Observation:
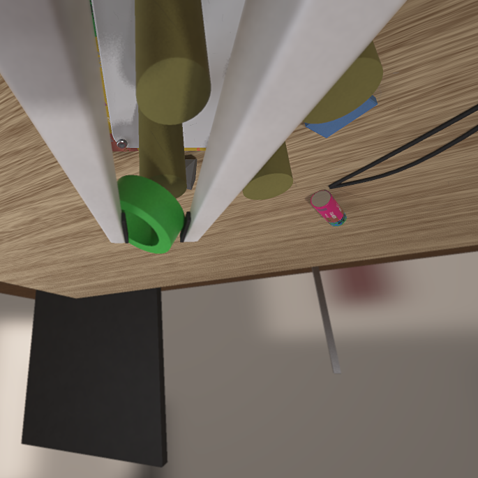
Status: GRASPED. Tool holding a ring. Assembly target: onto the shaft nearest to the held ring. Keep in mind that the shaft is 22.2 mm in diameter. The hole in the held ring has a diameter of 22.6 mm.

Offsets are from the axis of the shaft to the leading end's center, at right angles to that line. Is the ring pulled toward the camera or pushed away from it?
pulled
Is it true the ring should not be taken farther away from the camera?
No
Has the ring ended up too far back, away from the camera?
No
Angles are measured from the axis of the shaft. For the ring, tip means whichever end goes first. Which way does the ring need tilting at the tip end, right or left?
Left
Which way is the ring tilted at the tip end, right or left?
Right
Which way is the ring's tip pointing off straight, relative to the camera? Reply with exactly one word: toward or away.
away
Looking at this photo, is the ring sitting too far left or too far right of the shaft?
It's sitting too far left.
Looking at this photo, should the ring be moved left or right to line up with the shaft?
It should be moved right.
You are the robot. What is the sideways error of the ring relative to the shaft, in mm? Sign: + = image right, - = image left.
-6.1 mm
